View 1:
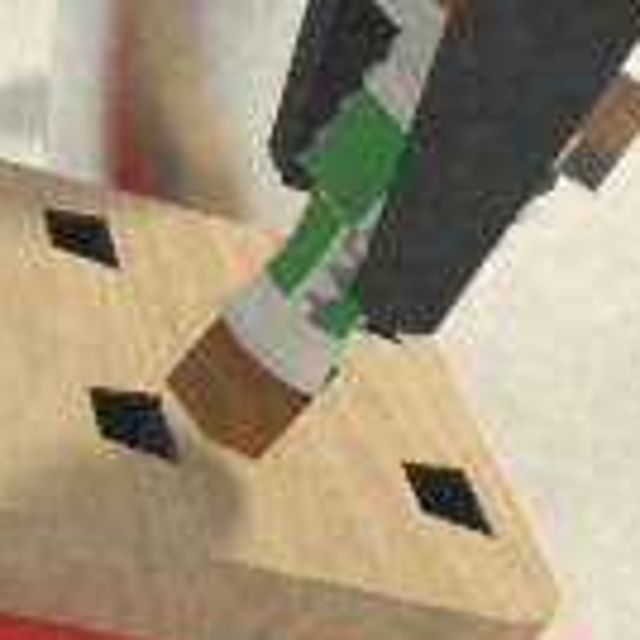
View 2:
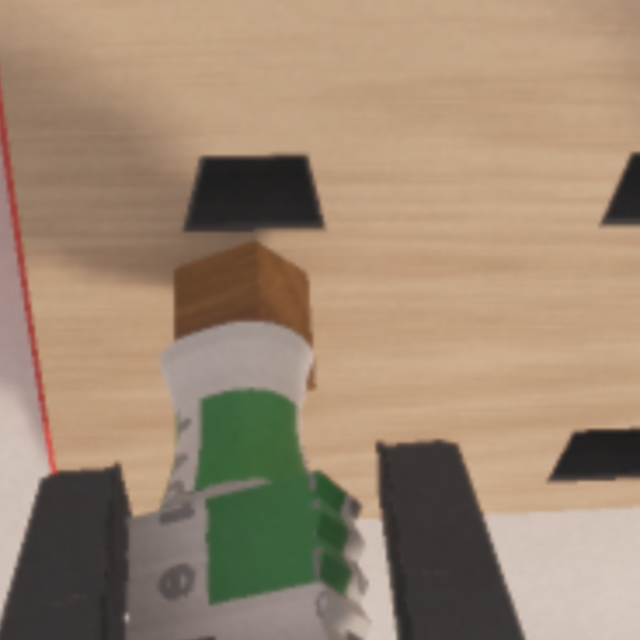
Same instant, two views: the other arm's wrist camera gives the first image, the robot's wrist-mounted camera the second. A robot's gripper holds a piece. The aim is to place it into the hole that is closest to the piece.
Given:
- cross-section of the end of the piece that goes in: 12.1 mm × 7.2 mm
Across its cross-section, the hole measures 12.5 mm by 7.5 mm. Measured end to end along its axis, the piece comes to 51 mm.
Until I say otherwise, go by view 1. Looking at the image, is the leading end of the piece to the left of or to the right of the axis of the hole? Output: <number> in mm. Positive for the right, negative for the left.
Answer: 6.8
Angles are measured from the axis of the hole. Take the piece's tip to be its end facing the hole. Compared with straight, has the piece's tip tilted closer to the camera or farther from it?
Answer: Closer to the camera.
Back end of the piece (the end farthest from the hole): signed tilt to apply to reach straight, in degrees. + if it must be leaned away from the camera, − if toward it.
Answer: -7°
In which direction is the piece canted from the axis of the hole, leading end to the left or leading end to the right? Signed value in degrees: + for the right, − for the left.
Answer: -17
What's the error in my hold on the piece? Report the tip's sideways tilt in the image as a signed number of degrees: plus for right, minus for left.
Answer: -17°
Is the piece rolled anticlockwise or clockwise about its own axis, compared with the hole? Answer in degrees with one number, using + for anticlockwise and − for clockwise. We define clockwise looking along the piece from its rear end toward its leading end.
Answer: 29
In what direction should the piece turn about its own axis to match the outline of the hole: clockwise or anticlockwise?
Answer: clockwise
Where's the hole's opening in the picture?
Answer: (131, 420)
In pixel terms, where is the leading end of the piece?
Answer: (205, 416)
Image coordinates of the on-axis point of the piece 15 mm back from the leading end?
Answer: (302, 306)
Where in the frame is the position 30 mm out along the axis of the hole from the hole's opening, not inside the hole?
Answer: (242, 155)
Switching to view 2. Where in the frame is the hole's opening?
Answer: (254, 193)
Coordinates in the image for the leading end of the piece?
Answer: (233, 271)
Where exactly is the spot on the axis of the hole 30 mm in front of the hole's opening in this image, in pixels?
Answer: (265, 414)
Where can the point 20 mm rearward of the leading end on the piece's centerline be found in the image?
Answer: (239, 461)
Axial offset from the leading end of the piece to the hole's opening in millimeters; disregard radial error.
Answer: 3.5 mm
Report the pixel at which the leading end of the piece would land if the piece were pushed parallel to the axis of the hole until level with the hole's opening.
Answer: (233, 249)
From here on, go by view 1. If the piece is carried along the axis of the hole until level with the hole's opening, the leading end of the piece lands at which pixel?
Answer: (192, 444)
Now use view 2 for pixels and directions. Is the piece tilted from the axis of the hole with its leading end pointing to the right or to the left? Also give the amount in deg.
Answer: 0 degrees
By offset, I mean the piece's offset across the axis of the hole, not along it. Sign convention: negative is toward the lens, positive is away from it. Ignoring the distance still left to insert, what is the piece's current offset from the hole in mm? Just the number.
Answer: 6.4
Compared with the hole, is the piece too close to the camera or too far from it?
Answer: Too far
